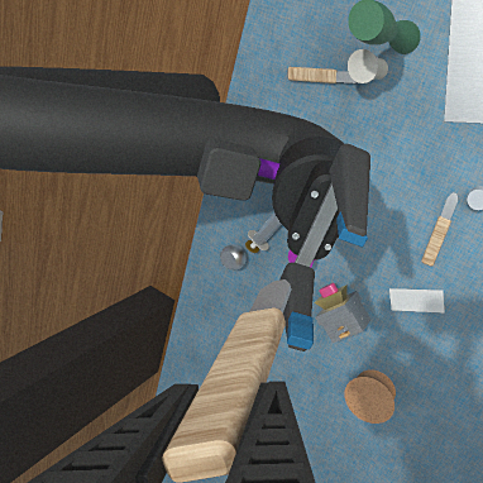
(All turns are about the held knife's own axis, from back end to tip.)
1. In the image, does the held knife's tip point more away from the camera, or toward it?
away
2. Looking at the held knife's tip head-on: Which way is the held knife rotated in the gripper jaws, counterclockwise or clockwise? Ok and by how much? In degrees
9° clockwise
